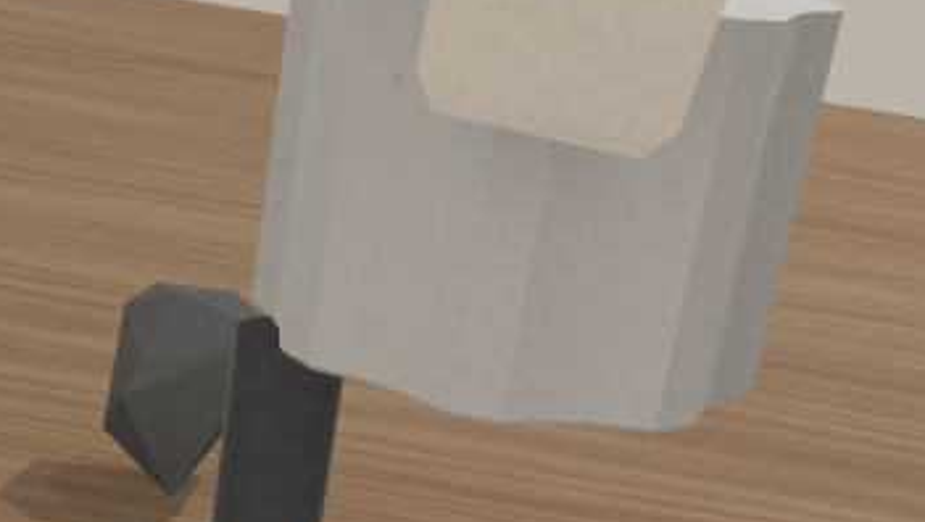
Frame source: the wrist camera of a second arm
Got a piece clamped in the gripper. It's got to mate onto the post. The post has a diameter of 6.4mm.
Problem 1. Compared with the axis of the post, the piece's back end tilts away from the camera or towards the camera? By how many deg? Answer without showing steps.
towards, 1.4 degrees
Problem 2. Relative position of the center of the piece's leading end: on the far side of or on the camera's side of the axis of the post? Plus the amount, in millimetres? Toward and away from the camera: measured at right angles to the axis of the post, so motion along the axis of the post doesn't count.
camera's side, 1.5 mm
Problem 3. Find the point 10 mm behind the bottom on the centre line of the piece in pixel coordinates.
(532, 161)
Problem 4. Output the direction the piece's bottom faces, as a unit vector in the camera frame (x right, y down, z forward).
[-0.13, 0.90, 0.41]
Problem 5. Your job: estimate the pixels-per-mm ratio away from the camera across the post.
5.1
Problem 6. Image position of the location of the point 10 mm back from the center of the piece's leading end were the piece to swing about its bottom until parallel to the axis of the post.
(531, 160)
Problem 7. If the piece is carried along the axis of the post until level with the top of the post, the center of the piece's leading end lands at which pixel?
(493, 372)
